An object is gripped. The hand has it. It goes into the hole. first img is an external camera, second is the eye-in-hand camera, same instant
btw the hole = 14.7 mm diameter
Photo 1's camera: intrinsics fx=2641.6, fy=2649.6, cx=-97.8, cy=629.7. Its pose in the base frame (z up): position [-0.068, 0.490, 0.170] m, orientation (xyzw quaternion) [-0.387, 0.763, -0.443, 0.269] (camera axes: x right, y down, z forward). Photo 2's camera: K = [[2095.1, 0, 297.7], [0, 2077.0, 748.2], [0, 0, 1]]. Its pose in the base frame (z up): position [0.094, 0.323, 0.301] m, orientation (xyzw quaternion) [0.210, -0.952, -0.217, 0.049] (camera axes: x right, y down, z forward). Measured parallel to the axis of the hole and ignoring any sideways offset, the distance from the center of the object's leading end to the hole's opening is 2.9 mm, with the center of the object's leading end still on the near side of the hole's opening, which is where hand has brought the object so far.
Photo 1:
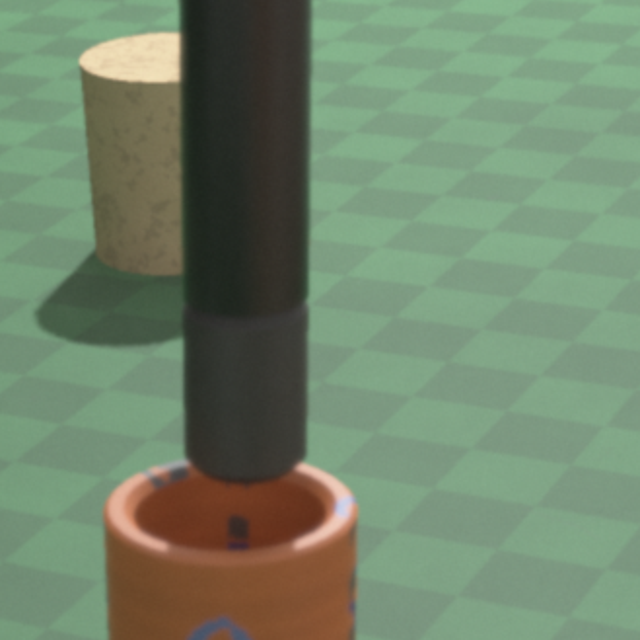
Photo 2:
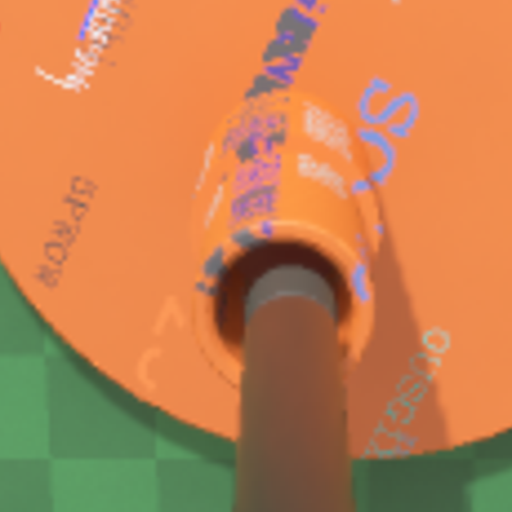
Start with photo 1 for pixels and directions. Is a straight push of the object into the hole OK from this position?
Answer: Yes. It's lined up and straight, so slide it straight in.
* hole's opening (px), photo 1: (229, 504)
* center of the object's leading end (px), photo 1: (245, 464)
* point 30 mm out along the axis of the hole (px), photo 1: (225, 119)
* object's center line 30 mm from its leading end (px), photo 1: (245, 75)
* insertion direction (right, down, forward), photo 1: [0.07, 0.88, 0.46]
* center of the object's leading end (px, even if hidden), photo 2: (290, 308)
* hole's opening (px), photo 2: (283, 313)
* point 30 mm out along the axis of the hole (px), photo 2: (281, 393)
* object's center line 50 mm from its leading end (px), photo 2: (293, 453)
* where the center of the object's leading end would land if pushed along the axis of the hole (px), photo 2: (290, 302)
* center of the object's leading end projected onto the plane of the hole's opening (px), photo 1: (245, 500)
